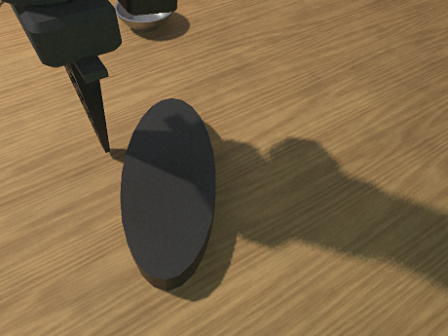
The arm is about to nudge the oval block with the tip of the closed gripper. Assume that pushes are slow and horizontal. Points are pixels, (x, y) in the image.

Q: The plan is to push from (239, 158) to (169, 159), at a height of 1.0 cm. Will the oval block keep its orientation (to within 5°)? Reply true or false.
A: false
